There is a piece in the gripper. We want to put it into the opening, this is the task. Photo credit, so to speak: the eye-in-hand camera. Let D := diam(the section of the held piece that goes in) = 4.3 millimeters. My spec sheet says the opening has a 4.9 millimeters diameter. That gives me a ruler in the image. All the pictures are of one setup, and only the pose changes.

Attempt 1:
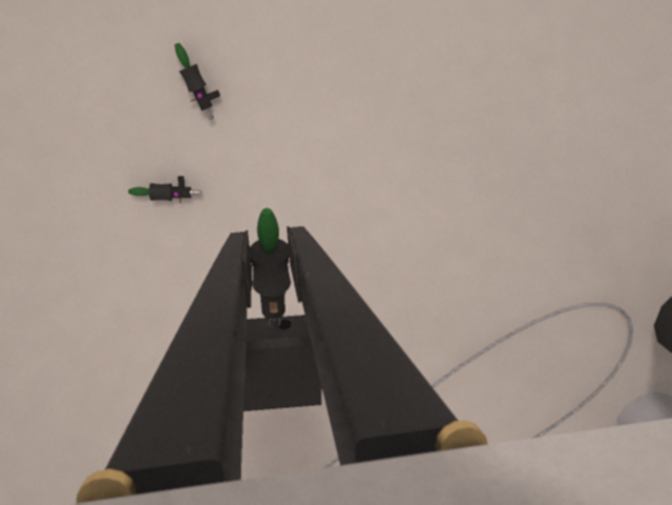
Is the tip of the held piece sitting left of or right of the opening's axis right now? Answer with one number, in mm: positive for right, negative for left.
-3.7
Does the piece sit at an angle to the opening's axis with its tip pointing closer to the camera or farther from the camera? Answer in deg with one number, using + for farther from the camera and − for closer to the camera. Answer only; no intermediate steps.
0

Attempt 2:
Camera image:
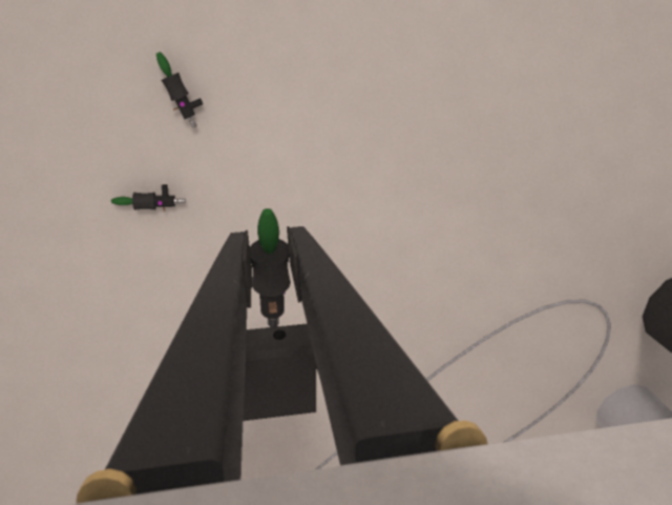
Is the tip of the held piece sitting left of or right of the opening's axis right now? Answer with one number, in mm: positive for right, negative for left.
-2.0
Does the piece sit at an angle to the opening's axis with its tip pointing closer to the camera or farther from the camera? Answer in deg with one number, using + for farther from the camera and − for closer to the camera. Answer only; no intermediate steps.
0

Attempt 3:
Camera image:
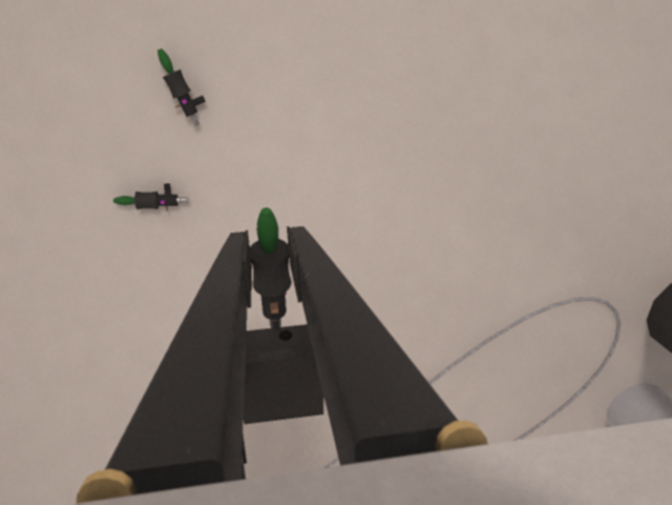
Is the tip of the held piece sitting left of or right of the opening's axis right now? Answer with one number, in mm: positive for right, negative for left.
-3.2
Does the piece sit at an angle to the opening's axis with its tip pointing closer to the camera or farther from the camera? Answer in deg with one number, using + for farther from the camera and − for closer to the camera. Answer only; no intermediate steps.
-1

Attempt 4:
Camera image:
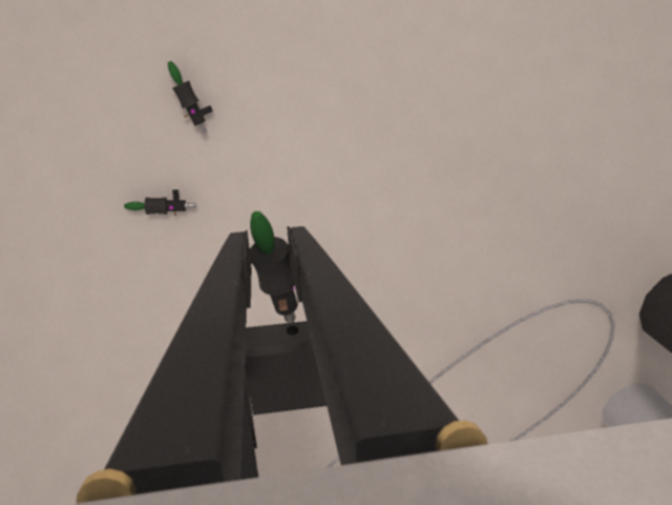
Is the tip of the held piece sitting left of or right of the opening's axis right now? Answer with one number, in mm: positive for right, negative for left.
-0.4
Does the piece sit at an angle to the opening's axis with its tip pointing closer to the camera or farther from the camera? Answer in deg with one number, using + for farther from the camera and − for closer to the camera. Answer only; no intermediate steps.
3

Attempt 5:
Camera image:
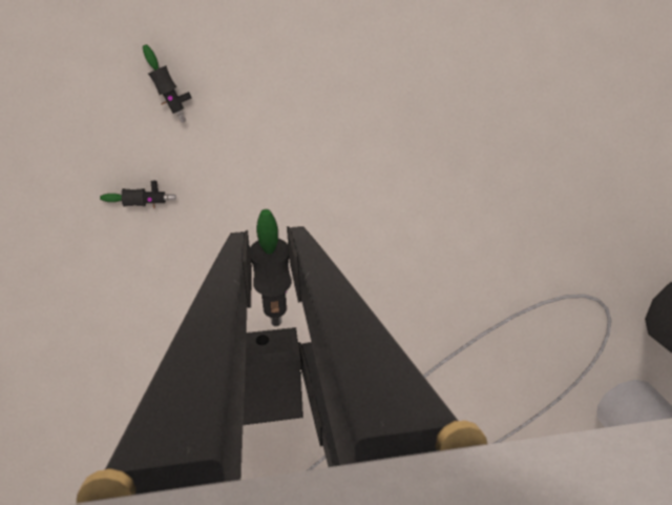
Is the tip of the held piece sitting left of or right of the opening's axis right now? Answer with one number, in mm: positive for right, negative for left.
5.7
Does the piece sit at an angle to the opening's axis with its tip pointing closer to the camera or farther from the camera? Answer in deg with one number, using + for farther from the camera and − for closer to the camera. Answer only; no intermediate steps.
0

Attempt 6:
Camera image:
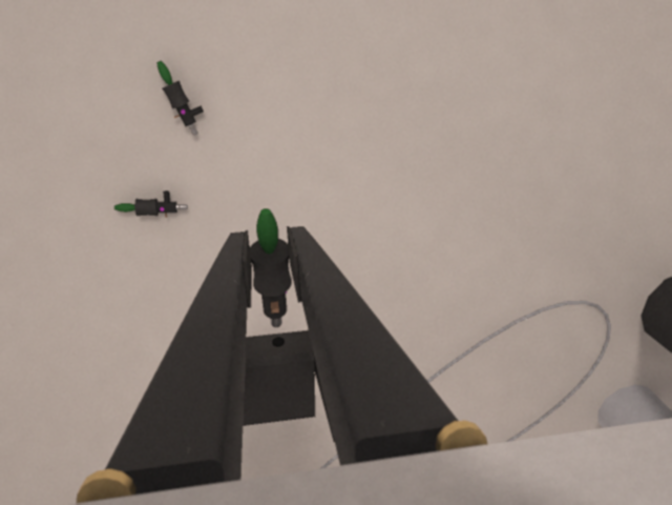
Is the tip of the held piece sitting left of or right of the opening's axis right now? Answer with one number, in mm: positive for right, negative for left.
0.0
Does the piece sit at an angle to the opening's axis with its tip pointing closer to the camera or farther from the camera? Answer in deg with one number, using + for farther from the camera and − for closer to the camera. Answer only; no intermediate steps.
0

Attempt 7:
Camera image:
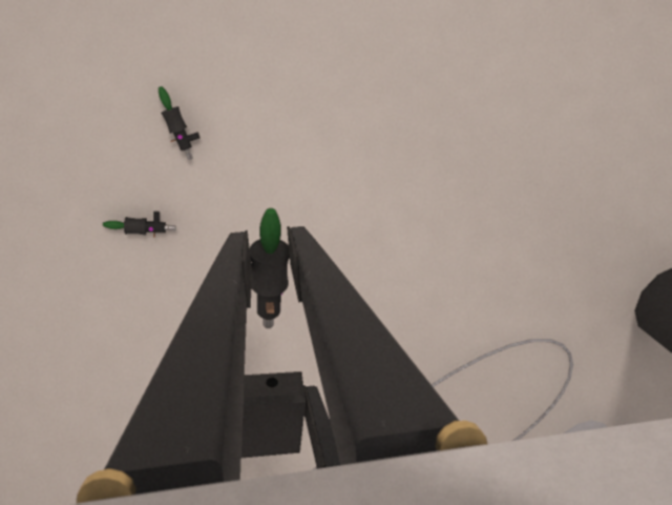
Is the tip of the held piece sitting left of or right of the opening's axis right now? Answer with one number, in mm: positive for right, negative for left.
-2.0
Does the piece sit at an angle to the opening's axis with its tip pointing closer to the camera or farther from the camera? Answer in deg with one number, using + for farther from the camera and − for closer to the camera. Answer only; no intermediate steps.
0

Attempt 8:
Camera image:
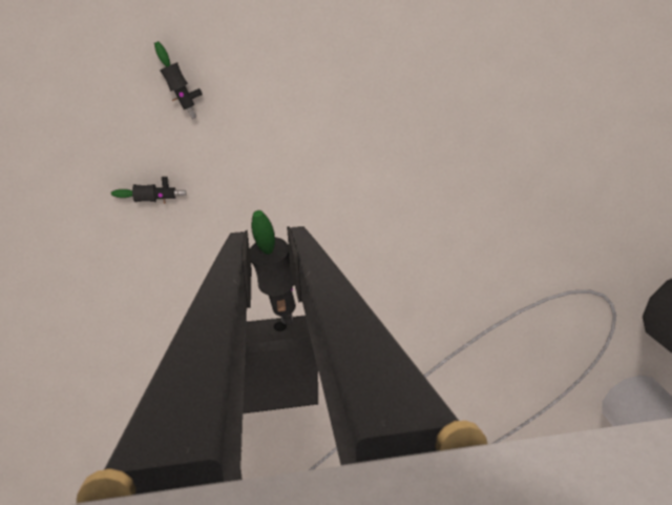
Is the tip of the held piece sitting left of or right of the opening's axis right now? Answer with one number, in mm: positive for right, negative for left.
3.0
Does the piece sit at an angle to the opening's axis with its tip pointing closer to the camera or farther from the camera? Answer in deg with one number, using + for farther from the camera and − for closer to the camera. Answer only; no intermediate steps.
1
